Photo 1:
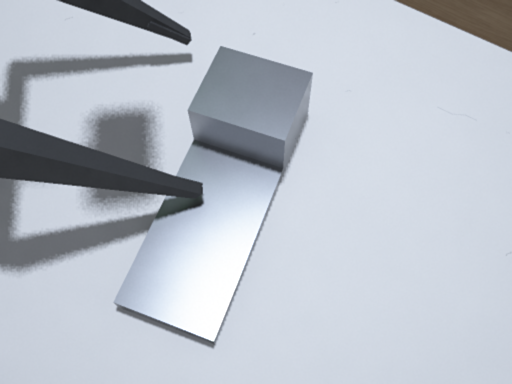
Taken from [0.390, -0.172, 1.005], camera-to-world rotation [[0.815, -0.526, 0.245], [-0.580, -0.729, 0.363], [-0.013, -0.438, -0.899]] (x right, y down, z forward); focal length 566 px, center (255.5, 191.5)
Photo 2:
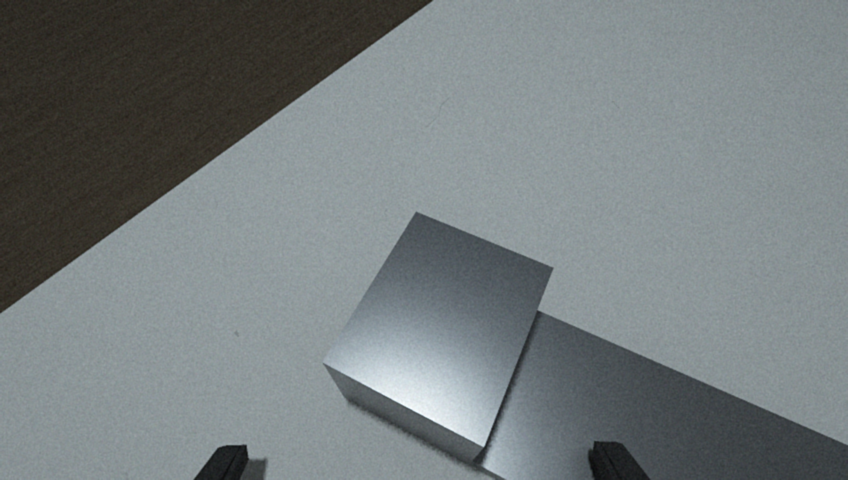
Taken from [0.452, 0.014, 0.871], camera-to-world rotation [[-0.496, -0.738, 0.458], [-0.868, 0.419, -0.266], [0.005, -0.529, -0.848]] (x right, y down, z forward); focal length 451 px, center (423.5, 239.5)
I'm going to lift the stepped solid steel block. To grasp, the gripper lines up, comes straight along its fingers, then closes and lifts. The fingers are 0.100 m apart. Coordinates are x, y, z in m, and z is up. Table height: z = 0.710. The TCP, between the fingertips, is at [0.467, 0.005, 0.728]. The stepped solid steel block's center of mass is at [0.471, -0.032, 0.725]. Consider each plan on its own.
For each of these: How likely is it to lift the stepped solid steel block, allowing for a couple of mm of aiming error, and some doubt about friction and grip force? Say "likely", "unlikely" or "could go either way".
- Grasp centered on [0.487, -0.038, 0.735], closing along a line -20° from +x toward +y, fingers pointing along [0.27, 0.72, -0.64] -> unlikely
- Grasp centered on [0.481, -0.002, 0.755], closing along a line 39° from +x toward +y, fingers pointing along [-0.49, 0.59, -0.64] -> unlikely
